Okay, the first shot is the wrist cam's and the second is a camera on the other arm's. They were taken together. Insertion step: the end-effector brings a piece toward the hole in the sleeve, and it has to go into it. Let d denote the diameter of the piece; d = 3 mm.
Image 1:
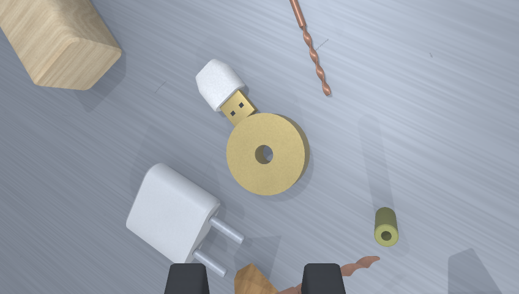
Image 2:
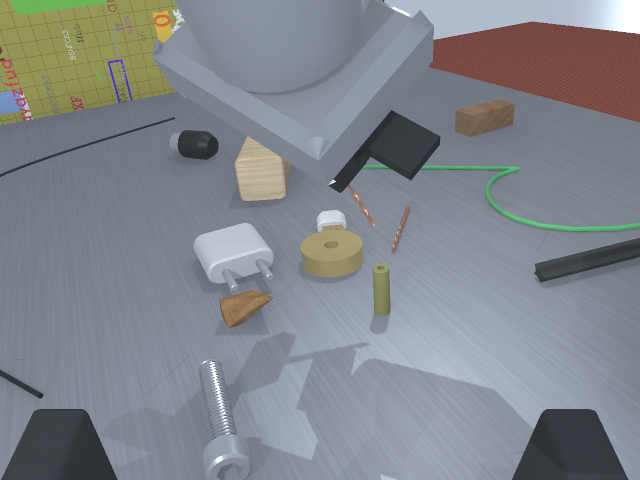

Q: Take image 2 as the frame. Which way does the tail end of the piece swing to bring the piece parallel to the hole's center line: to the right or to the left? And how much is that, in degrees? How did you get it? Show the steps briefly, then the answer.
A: Leading end at (373,225)
20 mm back along its center line: (349,187)
If it were straight, that would be at (371,183)
The difference has a component of 22.7 px to the left
At about 2.33 px/mm, that's 22.7 / 2.33 = 9.7 mm
Its tail end leans asin(9.7 / 20) = 29° that way, so its leading end points to the right
Final answer: right, 29°

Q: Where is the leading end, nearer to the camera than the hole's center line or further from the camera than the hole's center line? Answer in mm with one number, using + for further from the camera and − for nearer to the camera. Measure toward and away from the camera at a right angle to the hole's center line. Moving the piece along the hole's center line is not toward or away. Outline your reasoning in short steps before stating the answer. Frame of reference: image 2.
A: Image 2: leading end at (373,225), hole at (380,267)
Image 1: leading end at (375,258), hole at (386,235)
Let g be the gap along the axis, d the offset away from image 2's camera, and s the offset to the right in image 2
s ≈ -2.5 mm
In image 2 it looks 18.8 mm out along the axis: 0.84 g + 0.54 d = 18.8
In image 1 it looks 6.3 mm out along the axis: 0.31 g - 0.83 d - 0.47 s = 6.3
Solving: g = 21.2 mm, d = 1.8 mm
Final answer: 1.8

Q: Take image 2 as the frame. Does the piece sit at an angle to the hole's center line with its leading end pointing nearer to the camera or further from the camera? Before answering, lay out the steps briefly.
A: If it were straight, the piece would be seen about 62° from end-on
It's seen about 82° from end-on
Its tail end leans 82 - 62 = 20° further from the camera, so its leading end points nearer to the camera
Final answer: nearer
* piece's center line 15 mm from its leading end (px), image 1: (339,273)
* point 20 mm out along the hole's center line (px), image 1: (387,258)
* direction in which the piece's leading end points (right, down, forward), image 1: [0.82, -0.09, 0.57]
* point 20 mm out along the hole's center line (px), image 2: (379,229)
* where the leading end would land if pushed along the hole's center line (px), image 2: (375,265)
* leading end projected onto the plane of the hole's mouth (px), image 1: (376,234)

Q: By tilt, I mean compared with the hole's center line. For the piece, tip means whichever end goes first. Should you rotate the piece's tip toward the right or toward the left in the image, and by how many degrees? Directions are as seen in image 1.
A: Toward the left, 34°

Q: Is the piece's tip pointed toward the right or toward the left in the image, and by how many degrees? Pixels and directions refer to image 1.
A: Toward the right, 34°
